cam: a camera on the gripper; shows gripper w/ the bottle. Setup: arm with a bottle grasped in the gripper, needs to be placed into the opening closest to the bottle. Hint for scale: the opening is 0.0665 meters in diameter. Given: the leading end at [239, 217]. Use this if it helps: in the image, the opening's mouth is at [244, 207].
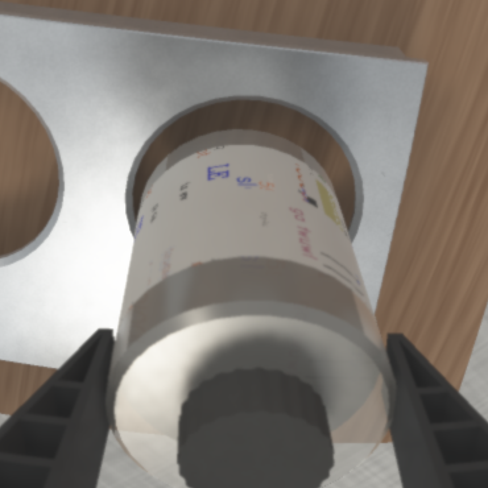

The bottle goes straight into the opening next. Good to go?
Yes. It's lined up and straight, so slide it straight in.
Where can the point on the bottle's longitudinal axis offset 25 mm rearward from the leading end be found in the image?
[241, 262]
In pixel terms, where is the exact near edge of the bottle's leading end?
[233, 133]
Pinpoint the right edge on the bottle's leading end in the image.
[330, 210]
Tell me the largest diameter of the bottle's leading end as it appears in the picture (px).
183
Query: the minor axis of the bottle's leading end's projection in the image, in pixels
157
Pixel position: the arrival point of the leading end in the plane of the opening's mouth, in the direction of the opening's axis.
[239, 214]
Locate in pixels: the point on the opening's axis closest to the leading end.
[245, 209]
